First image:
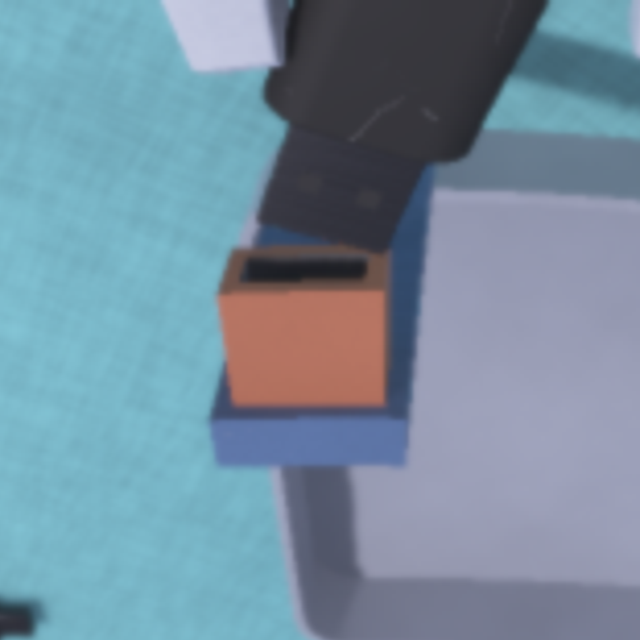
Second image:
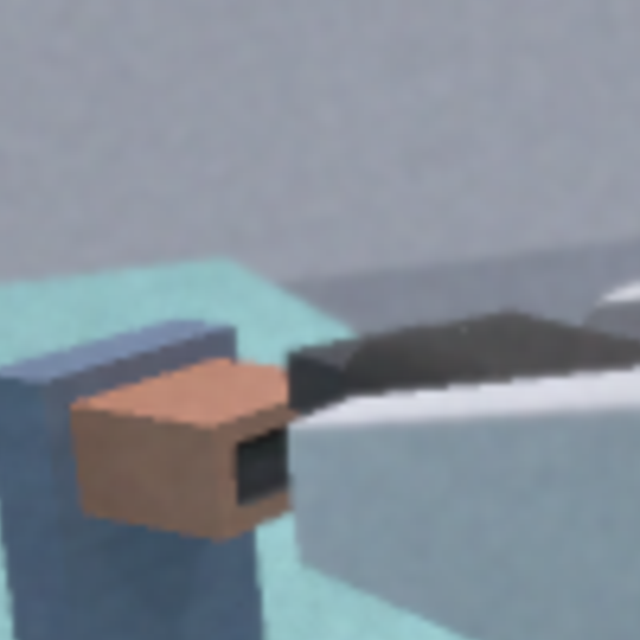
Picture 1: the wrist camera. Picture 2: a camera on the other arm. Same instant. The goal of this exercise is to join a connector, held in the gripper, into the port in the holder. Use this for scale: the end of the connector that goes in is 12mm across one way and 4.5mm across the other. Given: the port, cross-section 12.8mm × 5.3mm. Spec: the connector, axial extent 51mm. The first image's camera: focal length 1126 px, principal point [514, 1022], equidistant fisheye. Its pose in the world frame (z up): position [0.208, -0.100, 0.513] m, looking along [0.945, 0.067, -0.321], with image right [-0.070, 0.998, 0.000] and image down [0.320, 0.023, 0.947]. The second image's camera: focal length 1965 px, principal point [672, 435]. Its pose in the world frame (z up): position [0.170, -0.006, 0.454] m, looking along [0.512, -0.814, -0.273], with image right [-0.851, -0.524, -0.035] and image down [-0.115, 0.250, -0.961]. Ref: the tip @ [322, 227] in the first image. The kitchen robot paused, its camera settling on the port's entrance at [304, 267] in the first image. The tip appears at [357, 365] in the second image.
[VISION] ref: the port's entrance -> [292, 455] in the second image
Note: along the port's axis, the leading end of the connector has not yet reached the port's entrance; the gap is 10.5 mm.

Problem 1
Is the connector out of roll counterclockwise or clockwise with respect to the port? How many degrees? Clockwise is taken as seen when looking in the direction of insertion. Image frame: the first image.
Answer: 0°
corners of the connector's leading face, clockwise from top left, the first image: [261, 199], [387, 232], [384, 258], [254, 224]
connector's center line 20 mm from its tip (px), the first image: [399, 44]

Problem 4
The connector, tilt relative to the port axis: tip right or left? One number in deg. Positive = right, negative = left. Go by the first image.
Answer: -19

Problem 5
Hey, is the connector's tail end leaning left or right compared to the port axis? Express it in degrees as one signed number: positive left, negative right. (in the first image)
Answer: -19
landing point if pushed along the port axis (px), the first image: [327, 317]

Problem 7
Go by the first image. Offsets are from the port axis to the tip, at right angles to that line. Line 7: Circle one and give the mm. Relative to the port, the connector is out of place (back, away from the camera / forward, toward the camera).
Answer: Forward, toward the camera, 10 mm

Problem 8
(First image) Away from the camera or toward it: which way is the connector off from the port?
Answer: toward

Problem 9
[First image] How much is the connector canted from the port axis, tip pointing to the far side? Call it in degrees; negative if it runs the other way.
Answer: 4

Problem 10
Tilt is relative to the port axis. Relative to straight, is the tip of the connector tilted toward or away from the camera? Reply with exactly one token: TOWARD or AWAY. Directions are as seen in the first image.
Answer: AWAY
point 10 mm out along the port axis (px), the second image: [390, 471]
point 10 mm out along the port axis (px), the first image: [298, 186]
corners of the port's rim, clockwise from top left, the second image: [231, 444], [343, 404], [348, 466], [238, 510]
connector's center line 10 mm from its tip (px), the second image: [430, 387]
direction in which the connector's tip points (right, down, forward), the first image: [-0.40, 0.28, 0.87]
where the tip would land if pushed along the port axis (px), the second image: [251, 352]
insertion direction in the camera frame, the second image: [-0.85, -0.11, 0.51]

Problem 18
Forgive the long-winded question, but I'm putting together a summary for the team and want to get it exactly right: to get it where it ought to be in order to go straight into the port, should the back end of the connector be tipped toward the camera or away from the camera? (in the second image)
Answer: Away

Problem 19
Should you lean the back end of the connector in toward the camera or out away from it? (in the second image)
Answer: away

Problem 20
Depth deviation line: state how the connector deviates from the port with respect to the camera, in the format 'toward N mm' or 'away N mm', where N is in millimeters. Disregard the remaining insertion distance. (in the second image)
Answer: toward 6 mm
